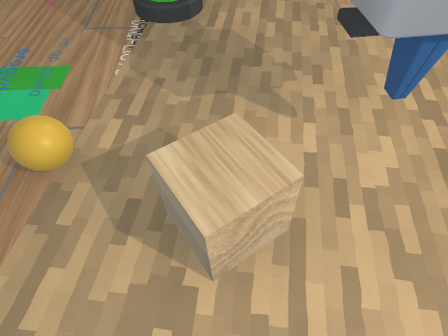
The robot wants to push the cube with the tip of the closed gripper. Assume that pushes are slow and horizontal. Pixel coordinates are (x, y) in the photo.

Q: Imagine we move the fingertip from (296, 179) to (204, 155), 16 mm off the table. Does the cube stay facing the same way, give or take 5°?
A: No.
